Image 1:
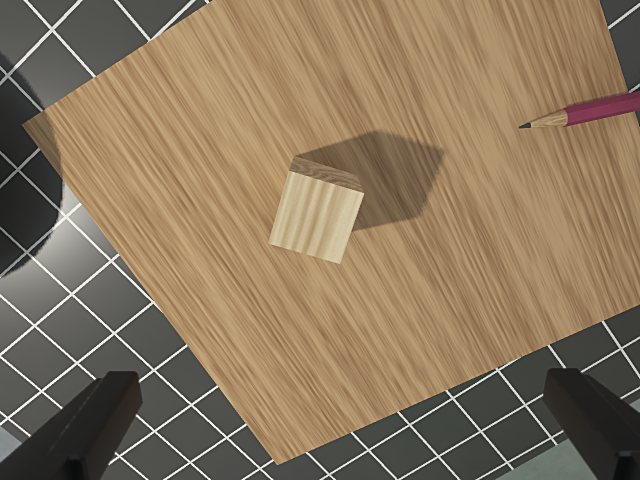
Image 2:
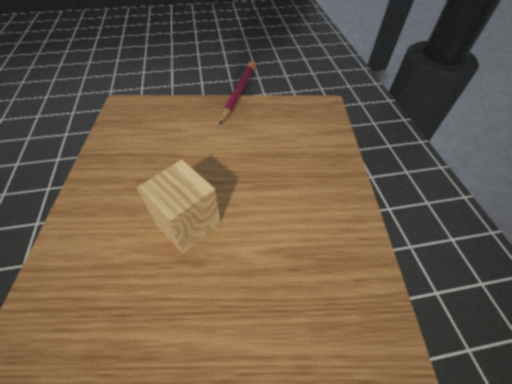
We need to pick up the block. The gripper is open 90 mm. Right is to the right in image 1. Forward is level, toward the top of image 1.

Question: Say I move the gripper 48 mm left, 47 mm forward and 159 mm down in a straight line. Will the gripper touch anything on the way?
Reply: No.
